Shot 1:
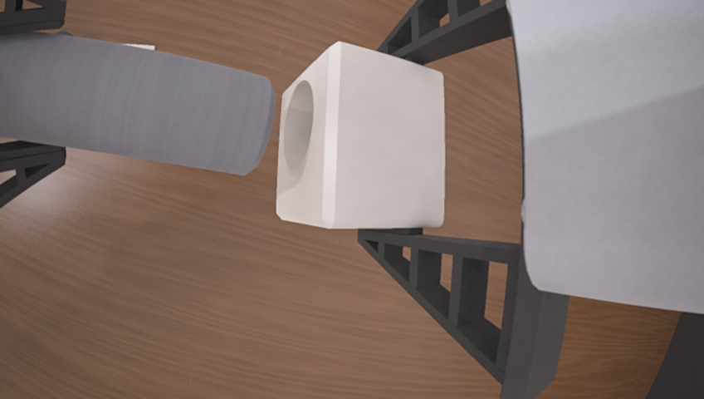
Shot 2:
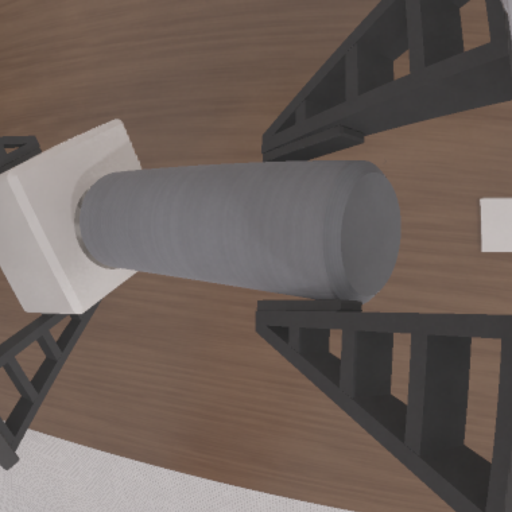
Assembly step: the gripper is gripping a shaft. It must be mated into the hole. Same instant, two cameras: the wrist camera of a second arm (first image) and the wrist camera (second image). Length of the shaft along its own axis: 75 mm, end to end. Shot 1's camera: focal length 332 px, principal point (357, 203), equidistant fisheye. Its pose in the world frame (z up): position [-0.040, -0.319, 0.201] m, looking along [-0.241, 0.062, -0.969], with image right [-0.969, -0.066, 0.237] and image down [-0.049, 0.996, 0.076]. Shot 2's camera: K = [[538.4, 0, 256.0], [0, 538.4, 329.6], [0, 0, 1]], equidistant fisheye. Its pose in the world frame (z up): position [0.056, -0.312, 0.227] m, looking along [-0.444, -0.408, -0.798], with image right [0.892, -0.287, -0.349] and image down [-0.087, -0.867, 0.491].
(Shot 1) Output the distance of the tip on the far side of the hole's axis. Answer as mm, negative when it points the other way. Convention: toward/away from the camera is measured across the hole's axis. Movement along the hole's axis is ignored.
-6.6
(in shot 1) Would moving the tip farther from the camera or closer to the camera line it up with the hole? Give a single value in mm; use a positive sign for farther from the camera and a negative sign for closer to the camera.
6.6
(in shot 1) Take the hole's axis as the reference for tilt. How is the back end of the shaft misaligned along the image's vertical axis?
Tilted up
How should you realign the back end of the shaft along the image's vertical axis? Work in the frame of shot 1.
Tilt it down
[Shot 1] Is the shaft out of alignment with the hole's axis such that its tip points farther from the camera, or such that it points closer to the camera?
farther
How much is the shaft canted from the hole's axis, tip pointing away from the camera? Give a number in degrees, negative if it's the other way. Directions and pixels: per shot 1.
3
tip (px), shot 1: (260, 127)
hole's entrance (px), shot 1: (296, 125)
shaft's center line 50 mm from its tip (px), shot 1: (66, 91)
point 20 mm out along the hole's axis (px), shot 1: (225, 117)
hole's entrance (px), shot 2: (112, 224)
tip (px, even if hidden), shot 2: (116, 219)
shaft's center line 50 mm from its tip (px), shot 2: (261, 226)
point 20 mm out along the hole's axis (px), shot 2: (156, 216)
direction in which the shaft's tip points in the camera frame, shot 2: [-0.75, -0.17, 0.64]
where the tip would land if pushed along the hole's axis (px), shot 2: (92, 224)
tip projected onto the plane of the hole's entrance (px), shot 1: (303, 132)
